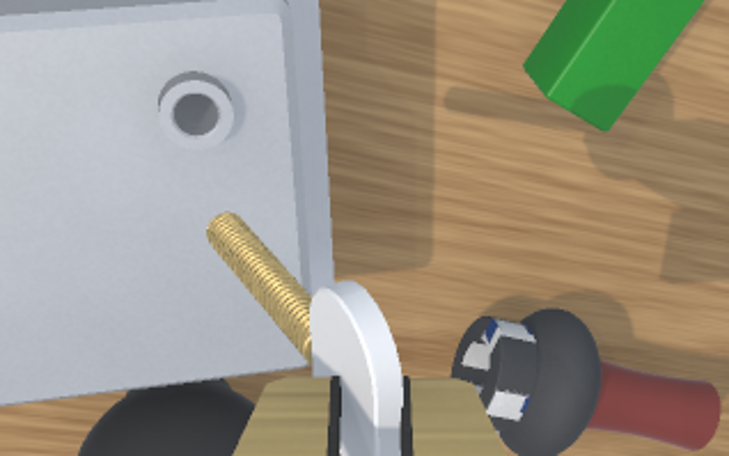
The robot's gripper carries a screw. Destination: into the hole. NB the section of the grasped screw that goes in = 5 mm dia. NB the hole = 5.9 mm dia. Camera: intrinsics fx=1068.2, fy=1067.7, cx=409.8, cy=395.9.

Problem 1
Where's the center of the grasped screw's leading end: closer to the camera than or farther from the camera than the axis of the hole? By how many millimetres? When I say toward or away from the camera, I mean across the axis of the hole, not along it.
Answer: 7 mm farther

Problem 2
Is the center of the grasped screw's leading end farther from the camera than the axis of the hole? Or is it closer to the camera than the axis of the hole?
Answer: farther

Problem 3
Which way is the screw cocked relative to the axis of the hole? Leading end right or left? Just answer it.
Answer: left

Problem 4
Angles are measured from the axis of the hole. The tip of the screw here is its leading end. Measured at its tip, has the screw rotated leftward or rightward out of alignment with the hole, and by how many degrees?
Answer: Leftward, 17°

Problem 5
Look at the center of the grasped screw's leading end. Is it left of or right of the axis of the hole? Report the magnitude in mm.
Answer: 1 mm right

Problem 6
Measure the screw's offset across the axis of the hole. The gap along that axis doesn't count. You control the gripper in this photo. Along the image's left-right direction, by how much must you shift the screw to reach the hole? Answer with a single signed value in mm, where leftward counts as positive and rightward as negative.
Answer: +1 mm
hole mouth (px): (196, 116)
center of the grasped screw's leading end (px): (224, 229)
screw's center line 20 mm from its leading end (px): (292, 308)
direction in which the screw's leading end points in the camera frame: [-0.49, -0.54, 0.68]
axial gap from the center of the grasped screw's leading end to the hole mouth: 20 mm
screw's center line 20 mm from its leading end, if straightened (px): (238, 319)
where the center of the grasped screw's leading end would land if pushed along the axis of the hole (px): (213, 160)
